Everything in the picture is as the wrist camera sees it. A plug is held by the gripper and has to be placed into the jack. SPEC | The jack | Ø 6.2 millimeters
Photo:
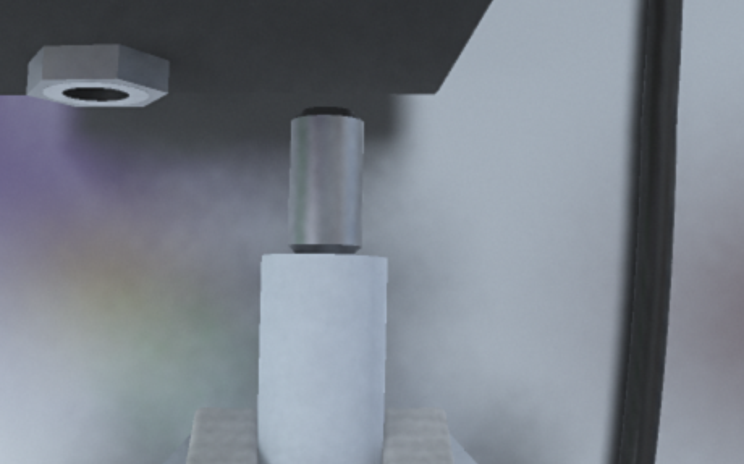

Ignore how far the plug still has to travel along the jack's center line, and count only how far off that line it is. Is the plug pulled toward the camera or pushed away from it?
pulled
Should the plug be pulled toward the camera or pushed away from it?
pushed
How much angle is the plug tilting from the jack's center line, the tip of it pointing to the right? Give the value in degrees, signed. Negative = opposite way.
1
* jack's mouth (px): (95, 93)
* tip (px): (327, 112)
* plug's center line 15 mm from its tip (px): (323, 311)
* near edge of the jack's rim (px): (91, 86)
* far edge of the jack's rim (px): (99, 100)
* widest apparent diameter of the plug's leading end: 50 px
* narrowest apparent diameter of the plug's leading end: 11 px
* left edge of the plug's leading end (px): (302, 110)
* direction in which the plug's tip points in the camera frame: [0.02, -0.99, 0.12]
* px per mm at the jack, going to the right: 11.0
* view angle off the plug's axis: 78°
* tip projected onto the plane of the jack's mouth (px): (328, 65)
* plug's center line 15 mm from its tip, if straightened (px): (326, 311)
